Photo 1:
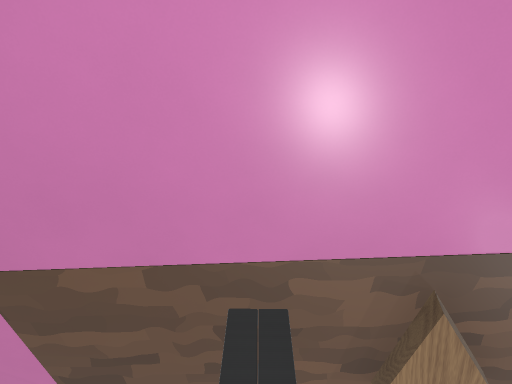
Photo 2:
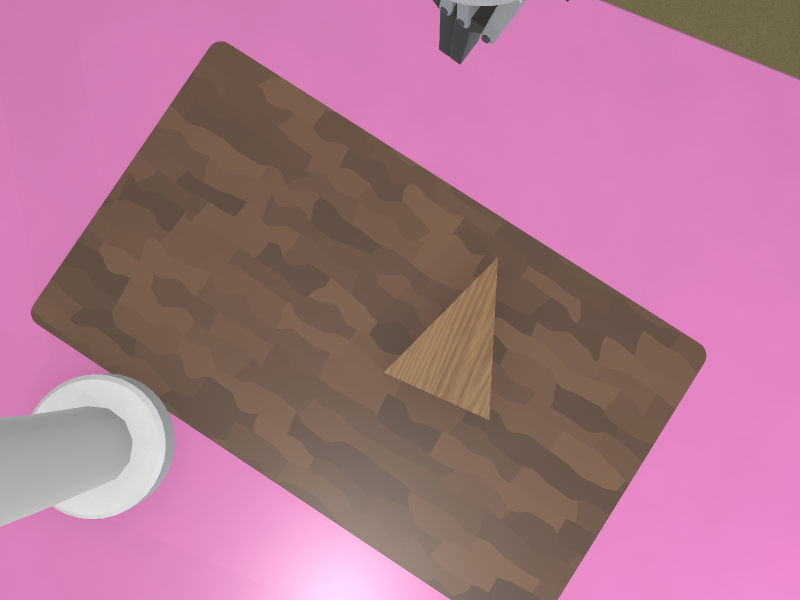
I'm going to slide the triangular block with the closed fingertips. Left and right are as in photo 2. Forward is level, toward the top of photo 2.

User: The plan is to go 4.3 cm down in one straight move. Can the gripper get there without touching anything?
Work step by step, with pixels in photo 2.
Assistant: Path of the gripper's tip: [458, 44] to [453, 73]
Height above the table: 7.0 cm to 2.7 cm
Nothing is in the way.
Answer: Yes
